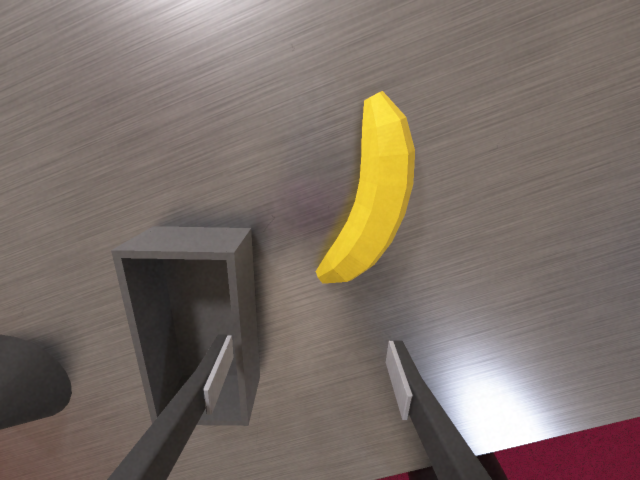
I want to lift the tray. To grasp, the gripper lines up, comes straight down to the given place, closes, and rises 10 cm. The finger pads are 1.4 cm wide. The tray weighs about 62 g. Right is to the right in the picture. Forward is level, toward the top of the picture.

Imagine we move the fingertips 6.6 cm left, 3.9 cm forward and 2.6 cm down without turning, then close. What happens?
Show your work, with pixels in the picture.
Open fingertips: [119, 255] and [263, 261]
Their height above the table: 2.2 cm
Way in: clear.
The fingers overlap it by 1.7 cm from their tips.
Width at the pads: 5.9 cm
Once gripped, the pads press on it head-on.
Weight: about 62 g
Center of mass: [203, 322], 4.9 cm horizontally from the middle of where it's gripped
The pads can hold that.
Answer: It's held firmly, and lifts cleanly.

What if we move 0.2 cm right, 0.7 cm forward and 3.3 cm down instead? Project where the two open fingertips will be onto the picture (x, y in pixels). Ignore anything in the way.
[249, 299] and [379, 303]

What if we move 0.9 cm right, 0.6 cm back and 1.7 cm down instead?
[258, 335] and [396, 339]

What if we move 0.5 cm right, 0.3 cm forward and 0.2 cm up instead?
[240, 344] and [398, 350]
